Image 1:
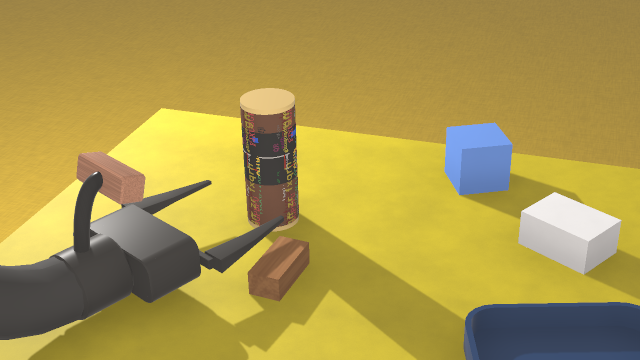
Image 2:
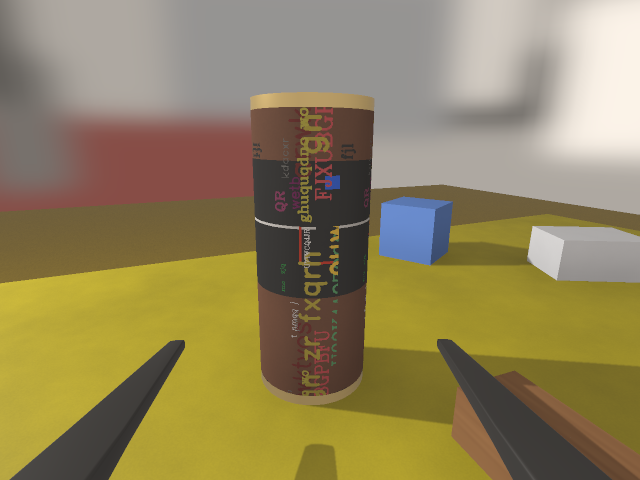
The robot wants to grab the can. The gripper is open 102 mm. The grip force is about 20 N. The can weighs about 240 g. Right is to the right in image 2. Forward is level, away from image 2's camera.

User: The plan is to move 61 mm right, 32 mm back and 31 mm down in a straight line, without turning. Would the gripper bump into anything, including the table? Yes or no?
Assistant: Yes
